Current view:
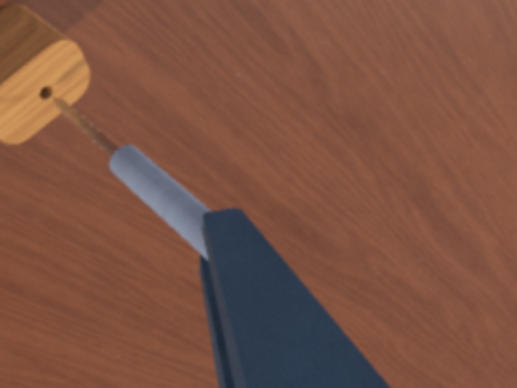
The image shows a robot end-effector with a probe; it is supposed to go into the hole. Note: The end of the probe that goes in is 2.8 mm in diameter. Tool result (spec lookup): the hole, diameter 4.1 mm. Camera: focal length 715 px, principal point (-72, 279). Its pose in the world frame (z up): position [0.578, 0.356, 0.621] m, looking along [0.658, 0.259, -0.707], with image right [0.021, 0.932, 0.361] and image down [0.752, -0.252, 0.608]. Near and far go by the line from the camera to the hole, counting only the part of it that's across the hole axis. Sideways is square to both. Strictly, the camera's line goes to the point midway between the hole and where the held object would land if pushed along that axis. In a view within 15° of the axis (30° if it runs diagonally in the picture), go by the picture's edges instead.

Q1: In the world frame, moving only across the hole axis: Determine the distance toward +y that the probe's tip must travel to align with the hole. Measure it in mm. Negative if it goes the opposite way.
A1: -0.3

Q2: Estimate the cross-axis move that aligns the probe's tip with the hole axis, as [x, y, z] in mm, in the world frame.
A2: [0.0, -0.3, 0.0]

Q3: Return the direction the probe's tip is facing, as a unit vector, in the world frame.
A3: [0.01, 0.00, -1.00]

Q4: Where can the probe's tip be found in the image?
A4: (53, 97)

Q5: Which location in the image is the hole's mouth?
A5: (46, 92)

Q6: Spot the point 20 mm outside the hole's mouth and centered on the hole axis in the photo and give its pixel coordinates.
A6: (84, 126)

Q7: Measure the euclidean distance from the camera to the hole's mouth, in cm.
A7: 20.3 cm

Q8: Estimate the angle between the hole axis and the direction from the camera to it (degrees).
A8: 40 degrees

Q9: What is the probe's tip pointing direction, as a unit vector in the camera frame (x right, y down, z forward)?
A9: [-0.36, -0.60, 0.71]

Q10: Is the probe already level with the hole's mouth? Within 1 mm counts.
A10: no

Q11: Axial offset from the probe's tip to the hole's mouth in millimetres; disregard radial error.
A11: 3.5 mm

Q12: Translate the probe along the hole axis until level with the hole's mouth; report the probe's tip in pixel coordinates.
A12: (47, 92)

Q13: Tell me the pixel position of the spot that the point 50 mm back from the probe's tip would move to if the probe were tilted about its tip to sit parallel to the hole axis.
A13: (164, 196)

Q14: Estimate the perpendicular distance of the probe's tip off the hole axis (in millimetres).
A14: 0.3 mm
